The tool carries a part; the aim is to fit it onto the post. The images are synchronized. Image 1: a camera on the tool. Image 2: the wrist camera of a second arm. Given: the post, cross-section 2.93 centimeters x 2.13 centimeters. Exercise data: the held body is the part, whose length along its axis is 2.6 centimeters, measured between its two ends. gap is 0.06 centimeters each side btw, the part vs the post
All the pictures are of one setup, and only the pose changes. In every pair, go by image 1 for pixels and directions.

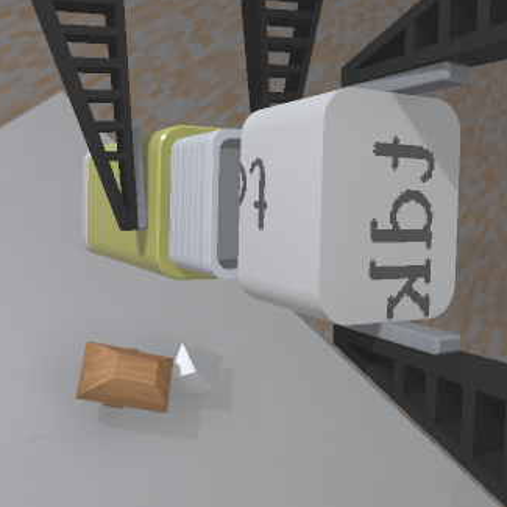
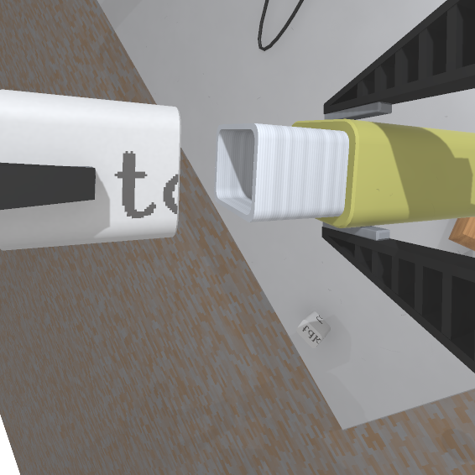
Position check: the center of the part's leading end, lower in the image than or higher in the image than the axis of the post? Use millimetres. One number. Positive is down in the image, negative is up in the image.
0

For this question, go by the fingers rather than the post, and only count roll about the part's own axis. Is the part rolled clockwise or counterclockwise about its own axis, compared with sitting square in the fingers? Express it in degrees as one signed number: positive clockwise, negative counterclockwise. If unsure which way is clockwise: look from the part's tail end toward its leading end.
0.0

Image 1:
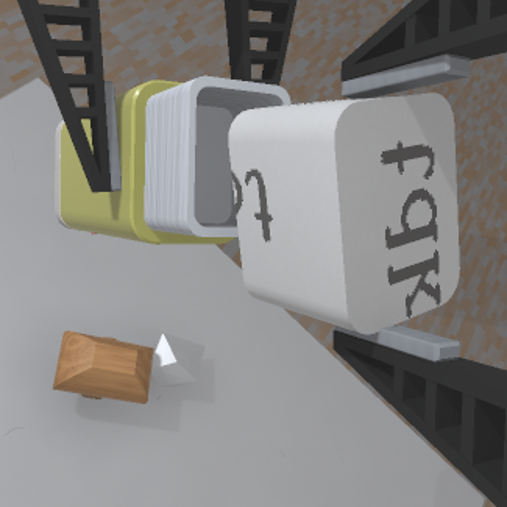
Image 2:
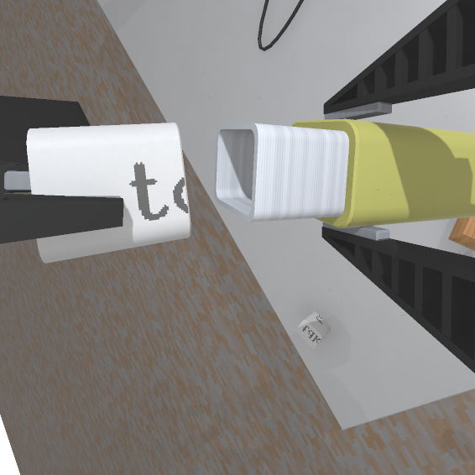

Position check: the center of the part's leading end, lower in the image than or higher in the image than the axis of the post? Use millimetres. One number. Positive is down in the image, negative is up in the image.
8

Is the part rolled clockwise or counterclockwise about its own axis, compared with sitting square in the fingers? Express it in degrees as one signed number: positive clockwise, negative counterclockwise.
-11.4

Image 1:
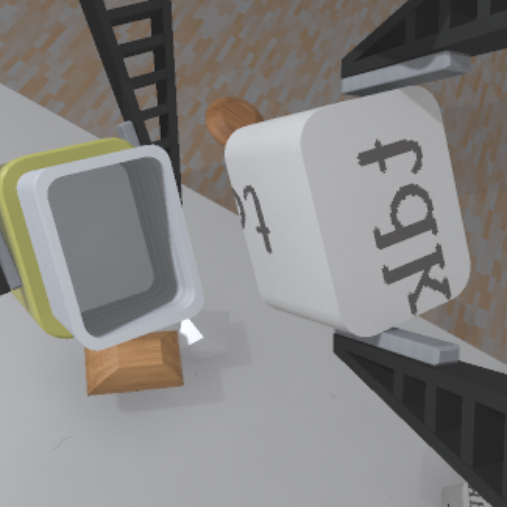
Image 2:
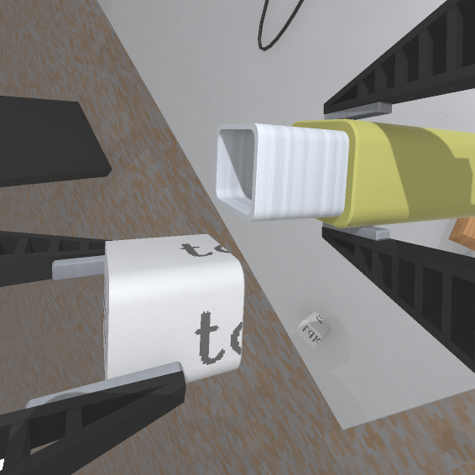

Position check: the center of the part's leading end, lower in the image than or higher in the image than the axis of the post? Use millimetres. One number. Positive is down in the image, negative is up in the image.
-10

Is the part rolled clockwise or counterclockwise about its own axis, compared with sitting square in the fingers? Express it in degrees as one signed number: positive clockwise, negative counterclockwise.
-17.4
